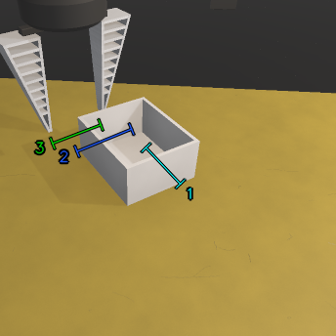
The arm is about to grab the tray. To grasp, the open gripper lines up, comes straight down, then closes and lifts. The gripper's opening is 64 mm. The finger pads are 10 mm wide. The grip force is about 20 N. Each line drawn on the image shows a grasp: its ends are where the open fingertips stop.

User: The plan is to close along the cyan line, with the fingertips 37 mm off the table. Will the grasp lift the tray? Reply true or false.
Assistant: true
